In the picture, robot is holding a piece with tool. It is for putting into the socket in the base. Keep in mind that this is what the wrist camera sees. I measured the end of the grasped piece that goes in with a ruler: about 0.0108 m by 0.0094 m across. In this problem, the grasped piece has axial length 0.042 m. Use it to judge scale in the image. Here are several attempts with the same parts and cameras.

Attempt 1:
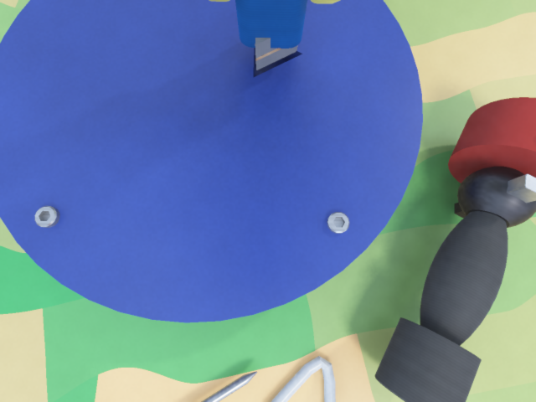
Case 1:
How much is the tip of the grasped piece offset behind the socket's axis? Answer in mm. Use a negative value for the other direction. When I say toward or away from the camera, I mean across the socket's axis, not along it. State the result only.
0.0

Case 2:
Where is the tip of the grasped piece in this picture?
(270, 51)

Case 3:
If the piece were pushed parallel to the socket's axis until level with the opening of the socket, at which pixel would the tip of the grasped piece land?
(270, 53)

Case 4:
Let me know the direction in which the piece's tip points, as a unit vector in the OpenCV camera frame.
[-0.01, 0.22, 0.97]

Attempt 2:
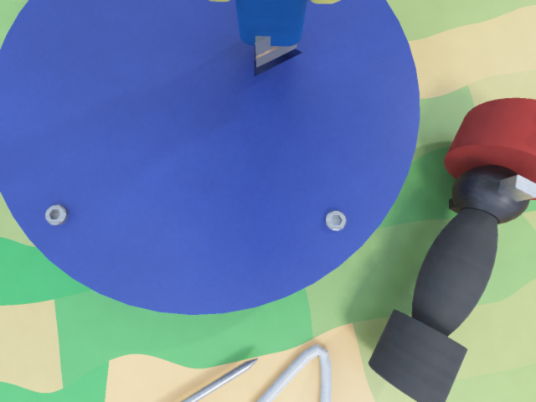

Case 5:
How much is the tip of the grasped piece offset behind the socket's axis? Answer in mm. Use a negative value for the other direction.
+0.1

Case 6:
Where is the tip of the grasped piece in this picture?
(270, 47)

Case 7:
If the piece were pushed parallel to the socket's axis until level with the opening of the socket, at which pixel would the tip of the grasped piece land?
(270, 51)

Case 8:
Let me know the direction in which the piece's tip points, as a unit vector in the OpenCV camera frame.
[-0.01, 0.17, 0.98]

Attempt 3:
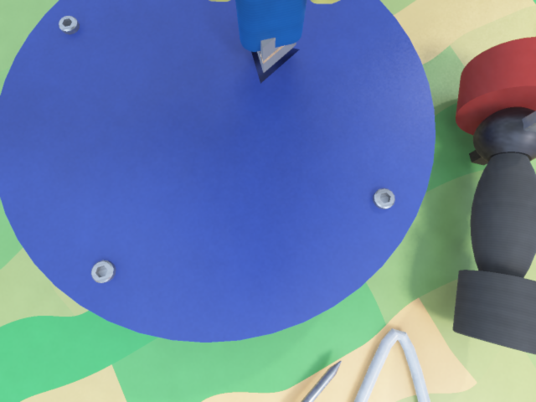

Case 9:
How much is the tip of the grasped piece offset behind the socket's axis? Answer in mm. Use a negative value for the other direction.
-0.1

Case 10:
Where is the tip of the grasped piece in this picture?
(270, 51)

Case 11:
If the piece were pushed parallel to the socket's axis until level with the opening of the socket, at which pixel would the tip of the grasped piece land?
(270, 56)

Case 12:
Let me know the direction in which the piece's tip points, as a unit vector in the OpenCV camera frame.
[-0.01, 0.23, 0.97]

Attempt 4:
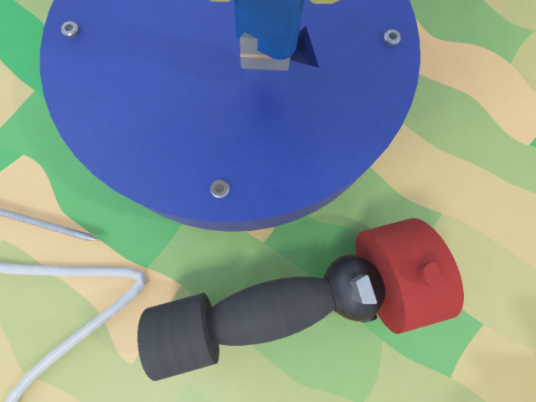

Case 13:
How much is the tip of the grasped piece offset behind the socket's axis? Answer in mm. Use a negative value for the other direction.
-9.7

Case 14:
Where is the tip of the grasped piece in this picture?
(264, 59)

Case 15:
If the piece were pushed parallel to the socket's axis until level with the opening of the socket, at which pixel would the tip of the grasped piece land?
(265, 79)

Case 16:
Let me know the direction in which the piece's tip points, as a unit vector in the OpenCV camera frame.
[-0.05, 0.35, 0.93]

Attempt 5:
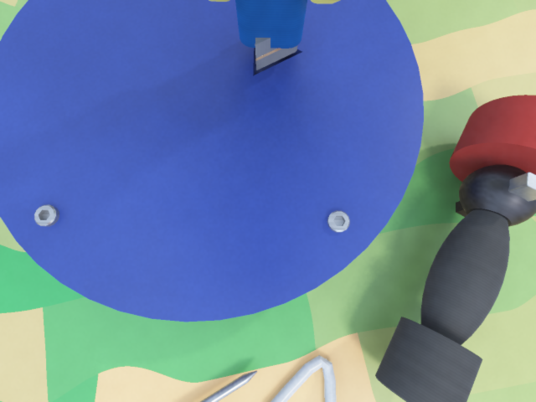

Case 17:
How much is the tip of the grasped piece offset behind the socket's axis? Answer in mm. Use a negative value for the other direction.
-0.2

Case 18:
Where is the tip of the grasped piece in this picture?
(270, 51)

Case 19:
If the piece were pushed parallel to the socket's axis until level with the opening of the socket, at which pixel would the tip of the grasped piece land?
(270, 51)

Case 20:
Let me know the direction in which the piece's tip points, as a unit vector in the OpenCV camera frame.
[-0.01, 0.22, 0.97]

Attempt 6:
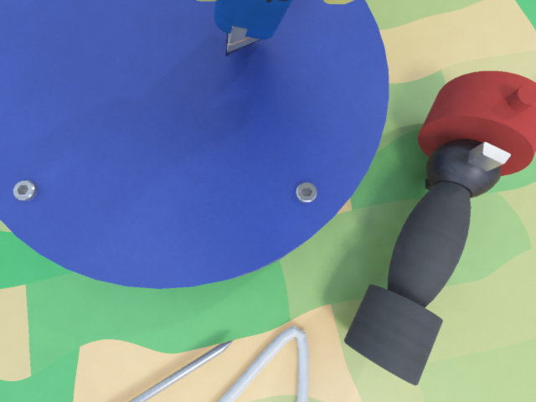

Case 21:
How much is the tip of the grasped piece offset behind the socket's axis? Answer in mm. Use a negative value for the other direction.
-2.5

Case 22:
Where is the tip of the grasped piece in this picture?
(241, 32)

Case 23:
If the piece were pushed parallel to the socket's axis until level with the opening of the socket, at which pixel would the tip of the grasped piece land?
(242, 41)

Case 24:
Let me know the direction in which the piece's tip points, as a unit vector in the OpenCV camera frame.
[-0.26, -0.02, 0.97]

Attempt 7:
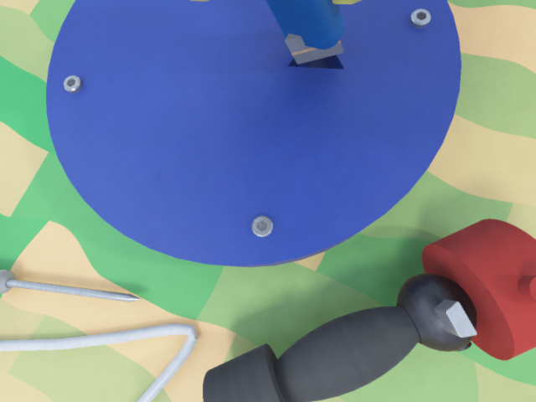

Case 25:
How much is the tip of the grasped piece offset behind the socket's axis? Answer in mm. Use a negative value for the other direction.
+0.2

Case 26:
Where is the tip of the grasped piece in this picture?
(320, 47)

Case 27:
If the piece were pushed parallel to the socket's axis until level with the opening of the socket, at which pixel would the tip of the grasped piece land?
(319, 52)

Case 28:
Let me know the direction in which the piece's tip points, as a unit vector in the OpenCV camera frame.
[0.41, 0.21, 0.89]

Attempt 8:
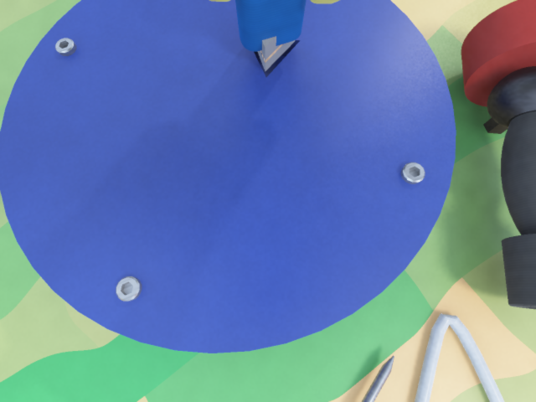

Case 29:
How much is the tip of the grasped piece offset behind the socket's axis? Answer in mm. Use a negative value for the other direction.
-0.2

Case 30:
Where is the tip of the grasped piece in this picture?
(270, 49)

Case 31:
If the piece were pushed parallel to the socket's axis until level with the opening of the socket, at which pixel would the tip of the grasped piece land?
(270, 51)

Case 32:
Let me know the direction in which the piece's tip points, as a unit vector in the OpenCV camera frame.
[-0.01, 0.19, 0.98]
